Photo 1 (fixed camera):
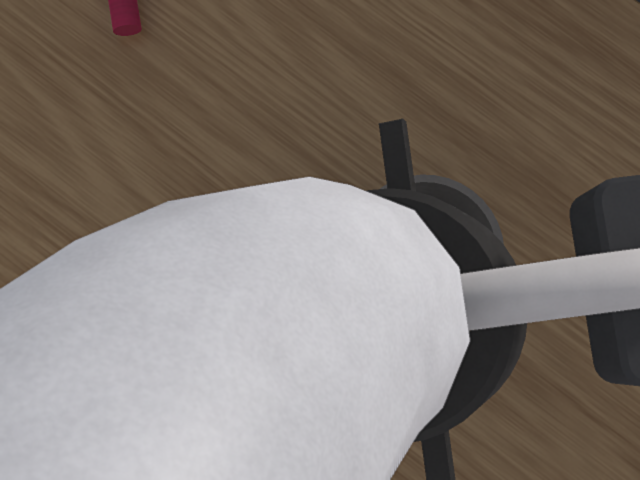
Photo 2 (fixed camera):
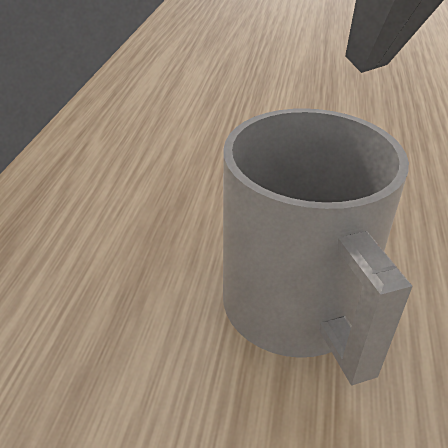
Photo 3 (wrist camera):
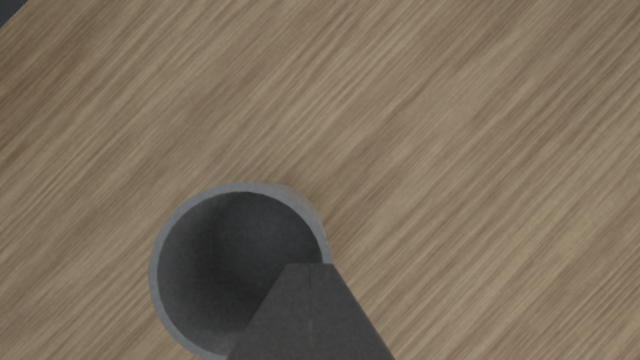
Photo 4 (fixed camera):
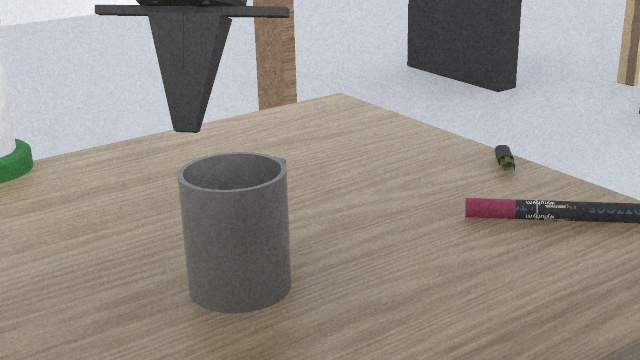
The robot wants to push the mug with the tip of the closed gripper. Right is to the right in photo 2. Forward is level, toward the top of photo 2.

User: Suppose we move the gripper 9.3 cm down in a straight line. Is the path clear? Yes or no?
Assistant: No
